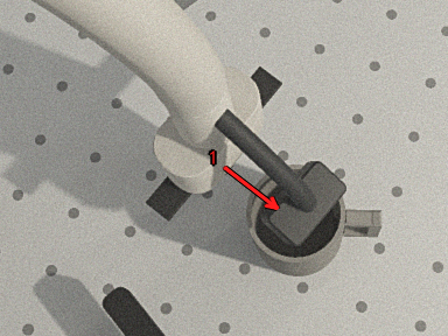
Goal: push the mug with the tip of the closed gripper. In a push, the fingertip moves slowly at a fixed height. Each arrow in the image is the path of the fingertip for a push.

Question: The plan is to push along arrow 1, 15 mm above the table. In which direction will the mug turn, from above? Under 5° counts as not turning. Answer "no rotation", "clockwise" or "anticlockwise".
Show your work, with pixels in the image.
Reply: The push goes from [225, 168] to [276, 207].
In the image, it goes mostly right.
The center of mass is at [305, 224]. Projected to the push's height, it's at [305, 229].
The push's line passes through the center of mass.
Pushing right, through the center of mass, slides it with almost no turn.
Answer: no rotation
